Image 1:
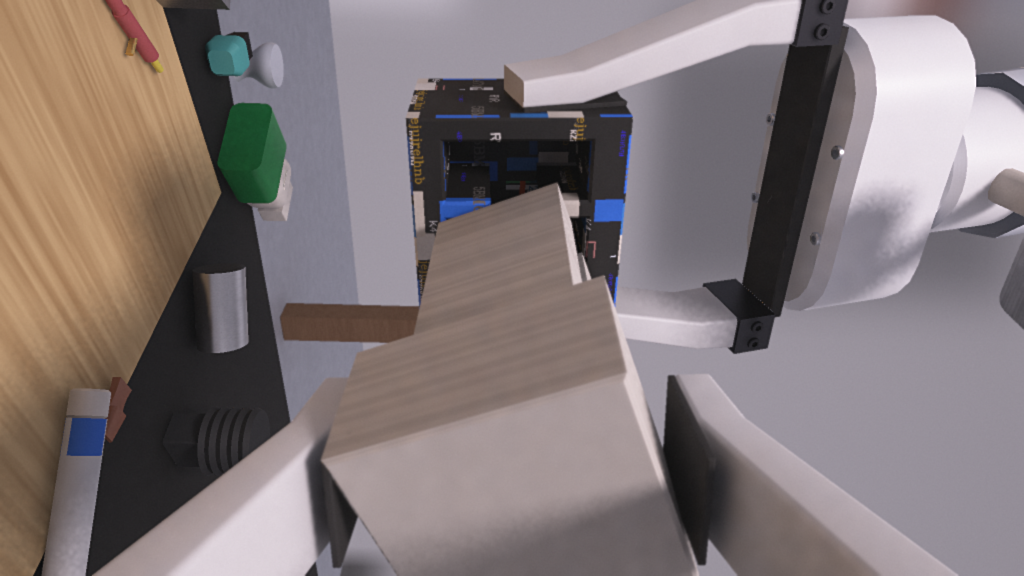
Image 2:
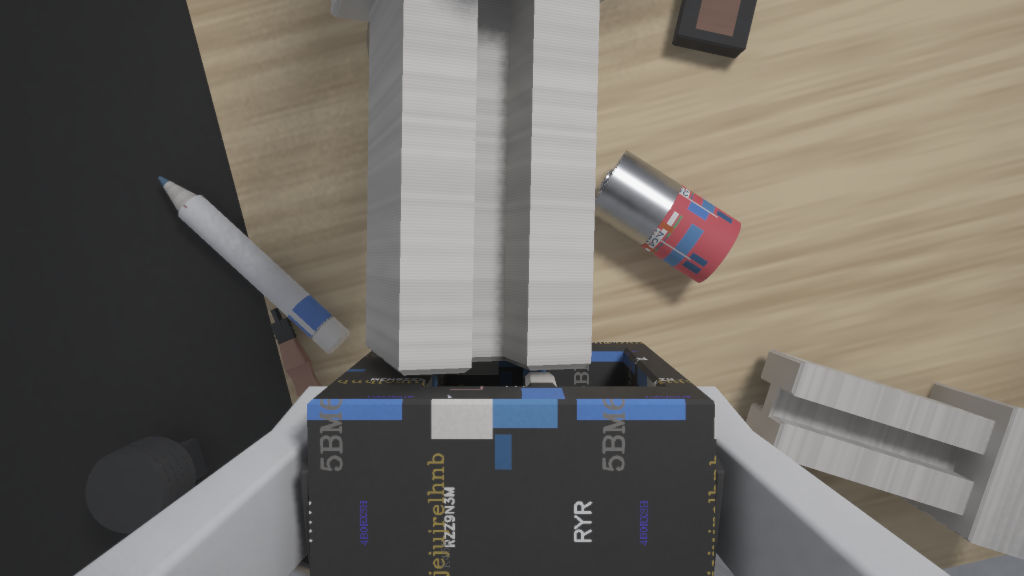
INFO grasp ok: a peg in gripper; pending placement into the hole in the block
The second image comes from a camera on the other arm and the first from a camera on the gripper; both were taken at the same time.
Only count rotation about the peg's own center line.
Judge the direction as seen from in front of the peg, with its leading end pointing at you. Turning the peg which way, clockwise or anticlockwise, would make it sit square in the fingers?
anticlockwise

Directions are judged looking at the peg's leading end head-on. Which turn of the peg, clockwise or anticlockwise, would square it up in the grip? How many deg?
anticlockwise, 19°
